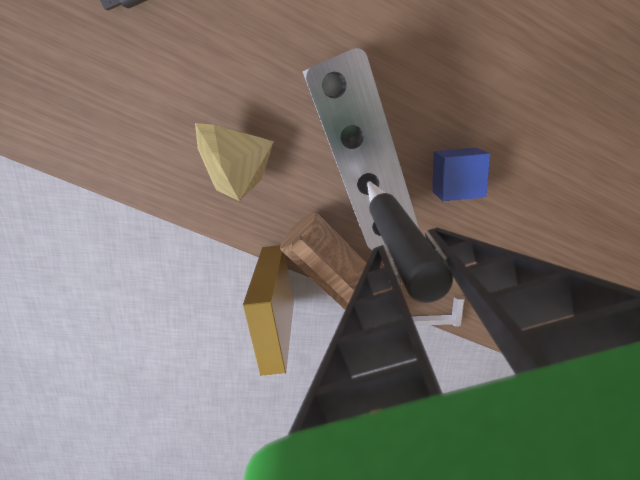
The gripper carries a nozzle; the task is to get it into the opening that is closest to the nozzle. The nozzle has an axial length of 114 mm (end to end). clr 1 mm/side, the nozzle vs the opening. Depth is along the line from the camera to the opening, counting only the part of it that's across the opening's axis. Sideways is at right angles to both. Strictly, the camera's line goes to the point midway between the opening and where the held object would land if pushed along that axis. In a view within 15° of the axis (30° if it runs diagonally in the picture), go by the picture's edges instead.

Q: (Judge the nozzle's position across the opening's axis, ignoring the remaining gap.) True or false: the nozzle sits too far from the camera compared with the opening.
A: False
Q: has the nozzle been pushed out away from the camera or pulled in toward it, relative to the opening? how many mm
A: pulled in toward the camera, 3.5 mm
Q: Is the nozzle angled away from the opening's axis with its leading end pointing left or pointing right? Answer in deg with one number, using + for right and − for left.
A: -1
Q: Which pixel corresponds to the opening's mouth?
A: (368, 184)
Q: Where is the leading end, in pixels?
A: (369, 183)
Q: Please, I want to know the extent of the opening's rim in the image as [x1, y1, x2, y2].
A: [357, 173, 379, 194]
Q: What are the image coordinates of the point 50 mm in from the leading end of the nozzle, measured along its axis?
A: (386, 211)
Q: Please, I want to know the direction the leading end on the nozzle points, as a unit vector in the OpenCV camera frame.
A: [-0.02, -0.39, 0.92]
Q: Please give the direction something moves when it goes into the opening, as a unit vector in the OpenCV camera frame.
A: [0.00, -0.39, 0.92]
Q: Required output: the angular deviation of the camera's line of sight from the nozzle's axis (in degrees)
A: 17 degrees
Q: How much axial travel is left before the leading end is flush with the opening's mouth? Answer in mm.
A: 12.2 mm
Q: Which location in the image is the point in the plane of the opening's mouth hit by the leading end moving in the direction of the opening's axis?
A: (366, 178)
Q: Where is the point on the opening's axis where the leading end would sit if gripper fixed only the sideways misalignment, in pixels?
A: (370, 189)
